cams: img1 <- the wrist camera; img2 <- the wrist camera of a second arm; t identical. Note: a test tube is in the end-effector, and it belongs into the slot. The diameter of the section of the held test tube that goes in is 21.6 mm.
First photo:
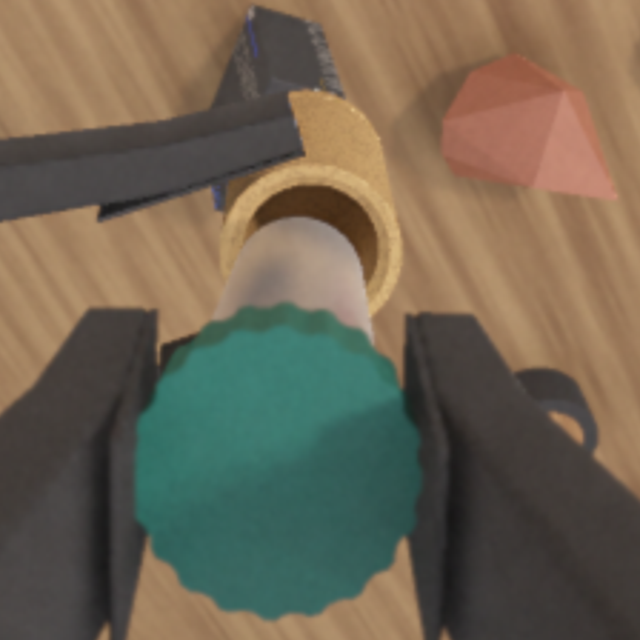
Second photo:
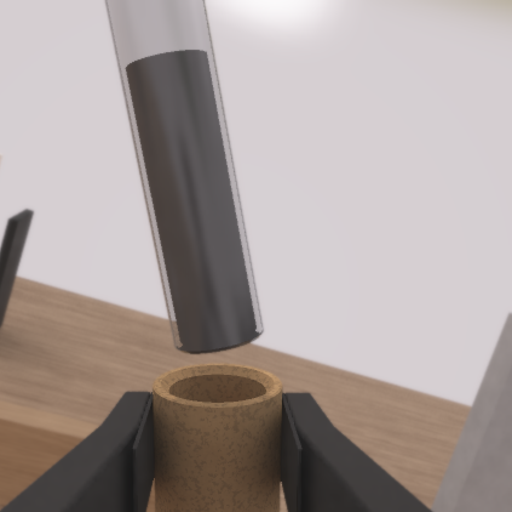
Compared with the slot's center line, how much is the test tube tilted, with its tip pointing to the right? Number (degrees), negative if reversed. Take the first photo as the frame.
0.9

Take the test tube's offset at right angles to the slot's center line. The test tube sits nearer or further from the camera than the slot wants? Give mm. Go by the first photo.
Further, 1.2 mm.

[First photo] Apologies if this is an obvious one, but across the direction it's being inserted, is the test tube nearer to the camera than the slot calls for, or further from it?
further

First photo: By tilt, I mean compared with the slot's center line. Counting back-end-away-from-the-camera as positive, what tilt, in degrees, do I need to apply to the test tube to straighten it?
10.8 degrees

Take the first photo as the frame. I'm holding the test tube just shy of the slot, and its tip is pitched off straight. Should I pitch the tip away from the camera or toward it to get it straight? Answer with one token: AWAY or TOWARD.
TOWARD

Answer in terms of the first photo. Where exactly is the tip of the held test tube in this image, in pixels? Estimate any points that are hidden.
[297, 281]

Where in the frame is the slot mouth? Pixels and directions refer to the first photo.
[310, 253]

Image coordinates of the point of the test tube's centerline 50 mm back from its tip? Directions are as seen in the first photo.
[291, 337]

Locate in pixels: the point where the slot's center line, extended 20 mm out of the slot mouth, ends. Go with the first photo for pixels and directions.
[312, 293]

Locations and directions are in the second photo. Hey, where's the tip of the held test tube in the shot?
[219, 341]

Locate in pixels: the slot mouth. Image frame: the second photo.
[217, 382]

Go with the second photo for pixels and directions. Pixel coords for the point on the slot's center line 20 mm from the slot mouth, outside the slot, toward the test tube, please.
[217, 301]

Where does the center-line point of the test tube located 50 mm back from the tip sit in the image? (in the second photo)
[179, 127]

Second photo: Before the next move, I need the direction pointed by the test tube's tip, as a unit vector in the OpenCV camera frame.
[0.18, 0.97, 0.15]

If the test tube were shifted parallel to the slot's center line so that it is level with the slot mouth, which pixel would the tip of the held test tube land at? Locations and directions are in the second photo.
[219, 385]

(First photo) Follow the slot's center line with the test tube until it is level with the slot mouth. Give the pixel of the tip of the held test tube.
[297, 260]
